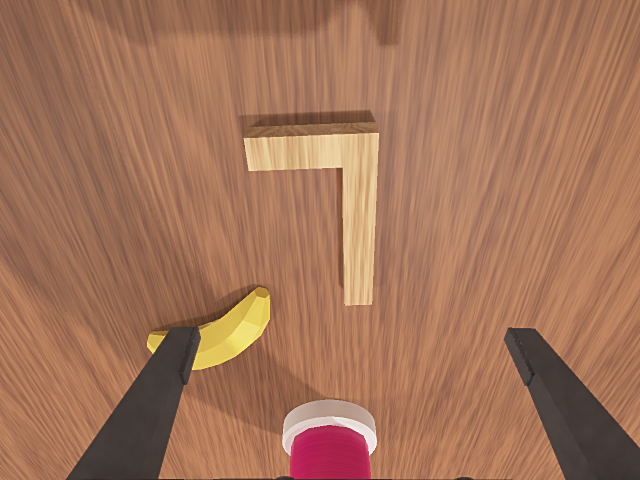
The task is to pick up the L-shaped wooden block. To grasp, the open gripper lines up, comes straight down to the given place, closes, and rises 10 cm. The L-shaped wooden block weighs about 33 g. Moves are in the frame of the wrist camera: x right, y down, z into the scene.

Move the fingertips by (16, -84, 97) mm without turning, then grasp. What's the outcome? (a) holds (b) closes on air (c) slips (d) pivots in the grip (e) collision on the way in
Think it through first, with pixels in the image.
Open fingertips: (278, 140) and (456, 141)
Their height above the table: 8 mm
Way in: a finger hits the L-shaped wooden block at (276, 141).
Answer: e

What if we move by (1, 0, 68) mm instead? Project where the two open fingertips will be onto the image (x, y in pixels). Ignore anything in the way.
(242, 300) and (445, 301)

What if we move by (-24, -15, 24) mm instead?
(155, 279) and (414, 280)

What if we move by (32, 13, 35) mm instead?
(304, 344) and (547, 345)

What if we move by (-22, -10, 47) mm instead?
(179, 284) and (406, 285)

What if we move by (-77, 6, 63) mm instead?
(75, 314) and (282, 315)

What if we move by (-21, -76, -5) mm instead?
(128, 89) and (444, 90)

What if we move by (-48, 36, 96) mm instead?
(163, 358) and (341, 359)

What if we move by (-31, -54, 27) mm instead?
(141, 177) and (395, 178)
